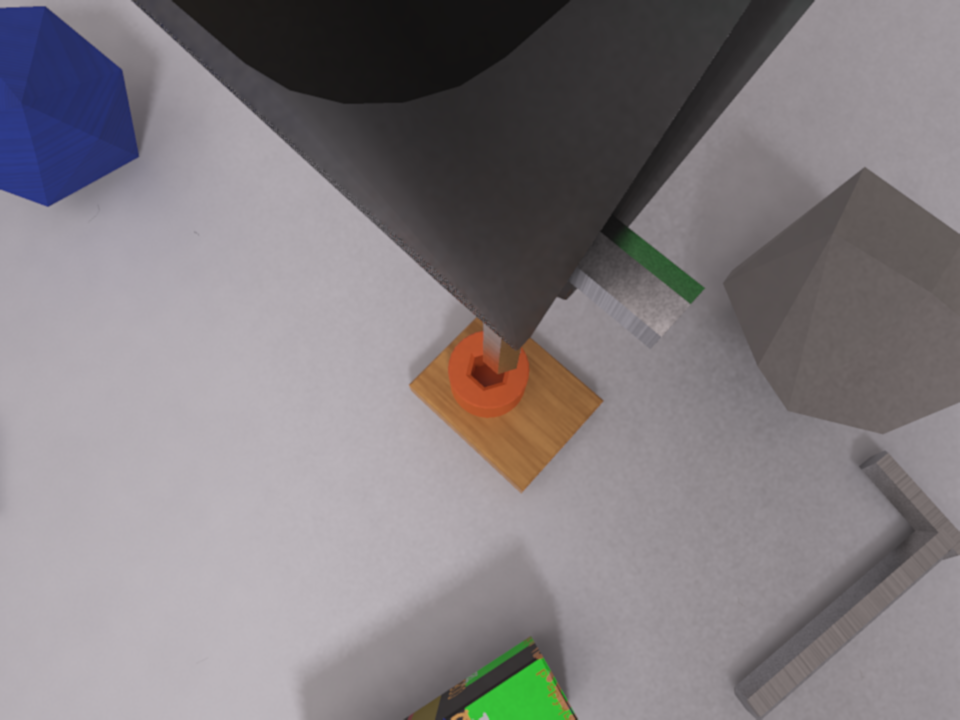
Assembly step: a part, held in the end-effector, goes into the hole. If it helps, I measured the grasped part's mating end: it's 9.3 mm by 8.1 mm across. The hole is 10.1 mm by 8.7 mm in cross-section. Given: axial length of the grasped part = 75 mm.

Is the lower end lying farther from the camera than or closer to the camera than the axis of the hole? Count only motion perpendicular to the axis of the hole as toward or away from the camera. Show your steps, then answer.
Lower end at (501, 356), hole at (488, 368)
Gap along the axis ≈ 15.9 mm
Pushed straight in, it lands at (499, 374)
Its miss has a component of 5.2 px closer to the camera
Scale that way ≈ 3.67 px/mm
Offset = 5.2 / 3.67 = 1.4 mm
So: closer

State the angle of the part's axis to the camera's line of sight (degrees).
17

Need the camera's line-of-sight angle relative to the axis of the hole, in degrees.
16

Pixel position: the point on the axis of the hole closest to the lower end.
(489, 349)

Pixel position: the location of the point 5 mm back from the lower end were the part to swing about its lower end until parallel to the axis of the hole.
(502, 349)
